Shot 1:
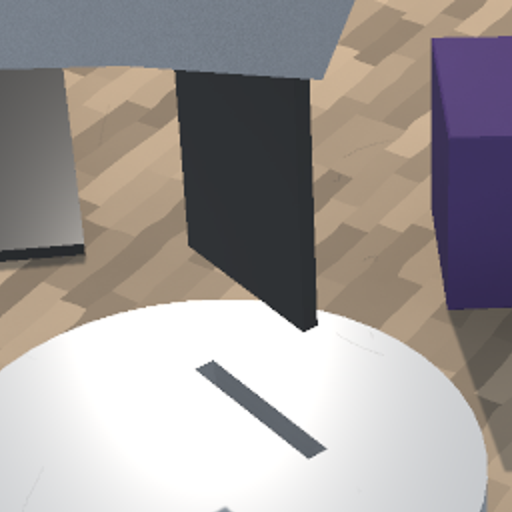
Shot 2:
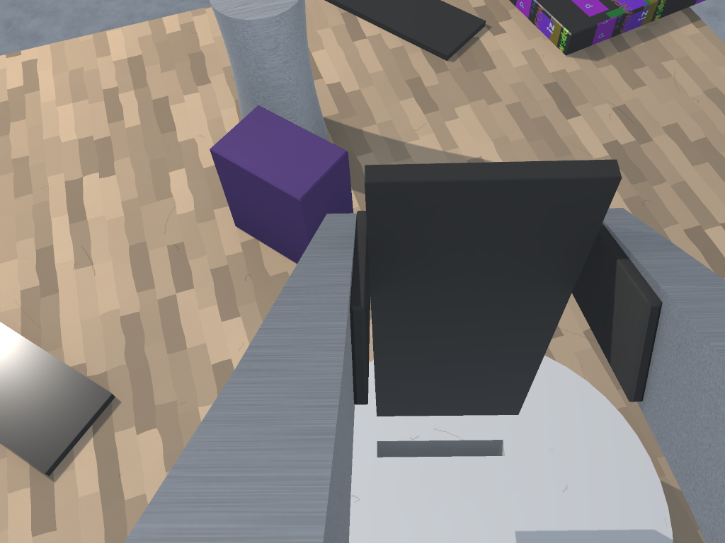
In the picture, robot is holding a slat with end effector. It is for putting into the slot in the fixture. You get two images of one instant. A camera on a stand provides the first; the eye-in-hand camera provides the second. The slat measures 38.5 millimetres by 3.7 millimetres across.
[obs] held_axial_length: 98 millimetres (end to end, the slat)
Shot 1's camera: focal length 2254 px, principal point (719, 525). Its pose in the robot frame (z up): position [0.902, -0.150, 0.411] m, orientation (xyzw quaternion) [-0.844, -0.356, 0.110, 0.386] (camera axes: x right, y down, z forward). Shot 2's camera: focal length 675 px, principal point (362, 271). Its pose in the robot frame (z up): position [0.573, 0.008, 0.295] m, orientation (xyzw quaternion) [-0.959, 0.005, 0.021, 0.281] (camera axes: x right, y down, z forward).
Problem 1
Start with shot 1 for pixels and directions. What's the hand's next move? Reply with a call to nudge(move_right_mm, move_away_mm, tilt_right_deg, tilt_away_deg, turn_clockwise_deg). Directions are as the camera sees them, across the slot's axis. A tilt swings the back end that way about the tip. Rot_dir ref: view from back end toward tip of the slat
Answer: nudge(0.0, 0.0, 0, 0, 0)

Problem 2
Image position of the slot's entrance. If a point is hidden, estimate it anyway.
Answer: (259, 408)

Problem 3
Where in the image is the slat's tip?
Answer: (252, 285)

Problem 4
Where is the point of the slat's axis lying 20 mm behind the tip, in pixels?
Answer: (247, 207)

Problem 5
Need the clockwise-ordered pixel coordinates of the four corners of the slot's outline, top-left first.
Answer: (194, 369), (213, 359), (327, 449), (308, 459)

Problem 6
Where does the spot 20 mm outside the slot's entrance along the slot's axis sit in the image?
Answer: (255, 337)

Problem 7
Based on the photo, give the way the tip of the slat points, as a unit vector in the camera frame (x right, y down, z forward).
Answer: [-0.10, 0.73, 0.68]

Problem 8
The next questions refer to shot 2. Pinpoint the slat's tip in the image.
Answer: (446, 409)

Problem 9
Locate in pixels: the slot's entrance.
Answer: (440, 448)

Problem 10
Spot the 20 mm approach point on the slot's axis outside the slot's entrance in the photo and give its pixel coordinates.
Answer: (444, 426)

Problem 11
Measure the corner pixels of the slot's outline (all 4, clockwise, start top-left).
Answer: (376, 441), (503, 439), (504, 456), (377, 457)

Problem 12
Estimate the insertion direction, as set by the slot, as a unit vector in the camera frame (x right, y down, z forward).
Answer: [0.04, 0.54, 0.84]

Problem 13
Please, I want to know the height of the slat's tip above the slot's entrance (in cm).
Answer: 3.36

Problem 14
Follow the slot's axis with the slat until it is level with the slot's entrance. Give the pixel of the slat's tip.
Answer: (440, 448)

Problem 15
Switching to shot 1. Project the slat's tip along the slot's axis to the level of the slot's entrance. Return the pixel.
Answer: (259, 408)
